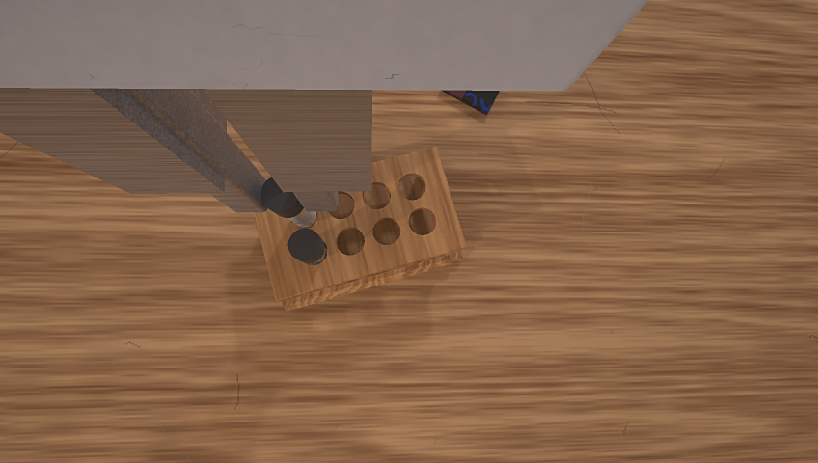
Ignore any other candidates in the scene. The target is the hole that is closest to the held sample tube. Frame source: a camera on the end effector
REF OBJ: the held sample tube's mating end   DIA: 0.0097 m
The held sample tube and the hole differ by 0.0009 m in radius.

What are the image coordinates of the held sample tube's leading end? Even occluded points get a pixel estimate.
(304, 215)
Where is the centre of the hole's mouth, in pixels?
(303, 214)
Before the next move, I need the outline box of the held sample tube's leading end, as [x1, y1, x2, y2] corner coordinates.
[293, 204, 315, 226]
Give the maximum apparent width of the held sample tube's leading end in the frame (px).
22 px
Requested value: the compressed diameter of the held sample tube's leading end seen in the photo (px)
21 px
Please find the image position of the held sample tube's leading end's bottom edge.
(304, 226)
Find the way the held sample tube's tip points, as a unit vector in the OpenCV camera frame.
[-0.04, 0.12, 0.99]
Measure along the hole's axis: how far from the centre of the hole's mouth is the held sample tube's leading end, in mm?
Unclear from nearly end-on: roughly 0 to 9 mm. A side view would settle it.
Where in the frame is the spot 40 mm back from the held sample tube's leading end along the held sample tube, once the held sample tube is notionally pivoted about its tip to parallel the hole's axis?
(287, 193)
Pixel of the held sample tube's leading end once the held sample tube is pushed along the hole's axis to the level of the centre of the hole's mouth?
(305, 216)
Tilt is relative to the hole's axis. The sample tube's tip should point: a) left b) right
a
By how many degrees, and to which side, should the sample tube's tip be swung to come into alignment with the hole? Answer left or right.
2 degrees, left
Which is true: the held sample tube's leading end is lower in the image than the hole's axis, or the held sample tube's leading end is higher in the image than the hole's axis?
Lower
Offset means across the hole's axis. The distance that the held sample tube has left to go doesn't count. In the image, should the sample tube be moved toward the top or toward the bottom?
Top
